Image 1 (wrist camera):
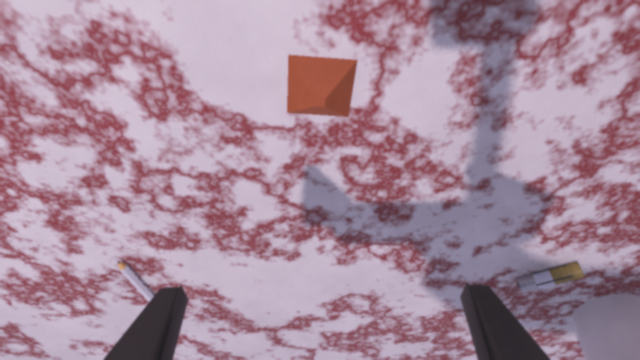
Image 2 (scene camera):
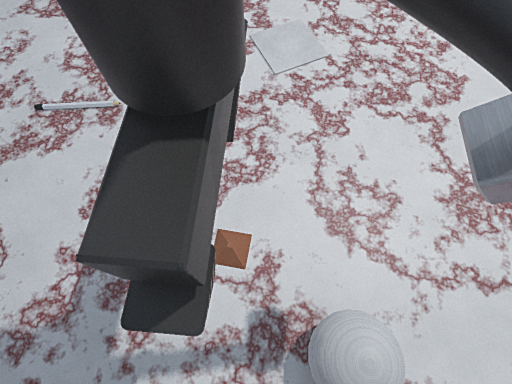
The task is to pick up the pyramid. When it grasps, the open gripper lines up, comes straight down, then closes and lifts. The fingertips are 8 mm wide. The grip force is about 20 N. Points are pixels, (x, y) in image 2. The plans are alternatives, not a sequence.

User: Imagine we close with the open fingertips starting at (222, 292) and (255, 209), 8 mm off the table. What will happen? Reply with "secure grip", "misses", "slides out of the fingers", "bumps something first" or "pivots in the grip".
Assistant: slides out of the fingers

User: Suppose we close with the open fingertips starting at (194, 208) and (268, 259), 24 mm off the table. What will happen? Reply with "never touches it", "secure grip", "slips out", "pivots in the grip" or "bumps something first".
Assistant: never touches it
